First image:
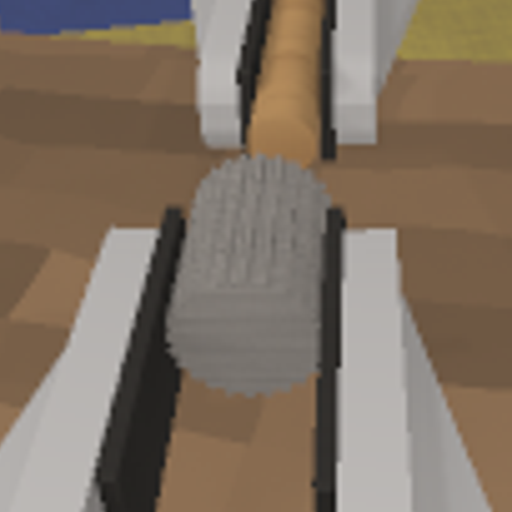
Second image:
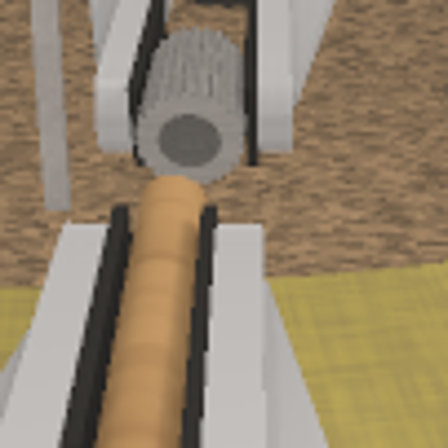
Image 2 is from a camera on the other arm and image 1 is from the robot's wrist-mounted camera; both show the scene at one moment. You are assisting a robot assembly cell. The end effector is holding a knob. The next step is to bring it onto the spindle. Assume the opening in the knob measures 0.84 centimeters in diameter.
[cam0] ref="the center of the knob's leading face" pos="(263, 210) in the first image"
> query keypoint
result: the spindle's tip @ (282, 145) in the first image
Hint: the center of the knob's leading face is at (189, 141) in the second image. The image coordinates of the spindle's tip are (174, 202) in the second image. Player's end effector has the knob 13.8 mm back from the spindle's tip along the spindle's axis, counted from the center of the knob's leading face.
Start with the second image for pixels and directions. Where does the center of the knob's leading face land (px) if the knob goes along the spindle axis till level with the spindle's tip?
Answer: (182, 199)
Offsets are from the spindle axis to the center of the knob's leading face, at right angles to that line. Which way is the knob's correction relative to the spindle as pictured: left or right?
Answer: Left
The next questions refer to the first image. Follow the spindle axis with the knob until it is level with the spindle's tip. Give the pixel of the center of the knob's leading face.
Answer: (273, 142)
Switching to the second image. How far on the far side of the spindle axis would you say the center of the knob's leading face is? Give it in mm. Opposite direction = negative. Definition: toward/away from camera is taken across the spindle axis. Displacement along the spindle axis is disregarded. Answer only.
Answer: -1
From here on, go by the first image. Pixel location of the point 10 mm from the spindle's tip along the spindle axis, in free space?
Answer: (275, 193)
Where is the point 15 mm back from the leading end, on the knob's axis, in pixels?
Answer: (251, 299)
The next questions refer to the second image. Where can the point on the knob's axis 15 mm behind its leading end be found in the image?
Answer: (196, 88)
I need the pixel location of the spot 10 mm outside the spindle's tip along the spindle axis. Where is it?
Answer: (180, 158)
